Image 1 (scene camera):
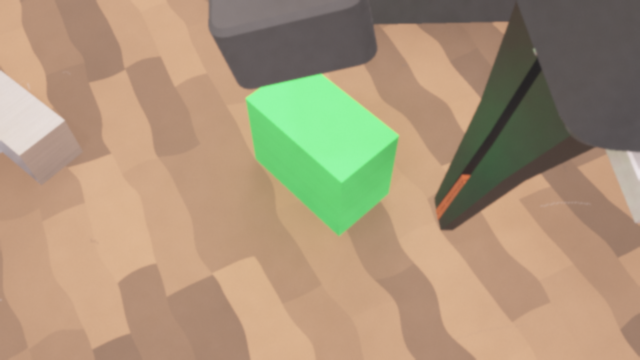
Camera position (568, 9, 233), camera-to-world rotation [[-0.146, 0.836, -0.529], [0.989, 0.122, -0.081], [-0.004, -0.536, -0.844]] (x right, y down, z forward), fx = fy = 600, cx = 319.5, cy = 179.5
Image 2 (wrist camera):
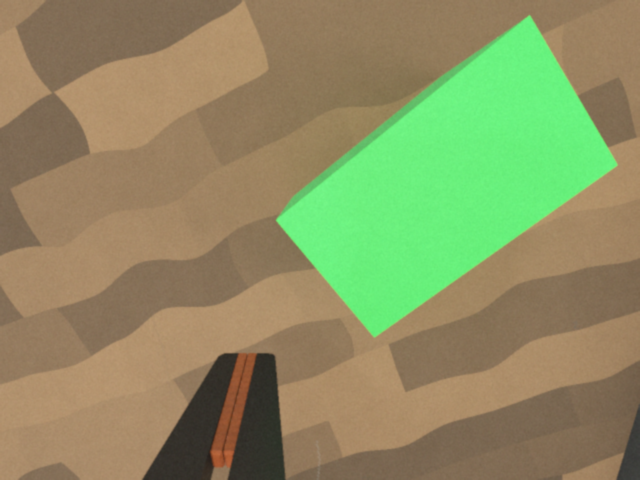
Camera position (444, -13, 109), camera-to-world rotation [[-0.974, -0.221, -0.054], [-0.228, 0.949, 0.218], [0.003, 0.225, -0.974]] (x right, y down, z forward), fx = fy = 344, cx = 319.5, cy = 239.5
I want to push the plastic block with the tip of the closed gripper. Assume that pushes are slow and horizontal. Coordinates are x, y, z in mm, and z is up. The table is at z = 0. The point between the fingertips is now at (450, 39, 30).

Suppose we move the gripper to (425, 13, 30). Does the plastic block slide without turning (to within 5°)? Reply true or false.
false
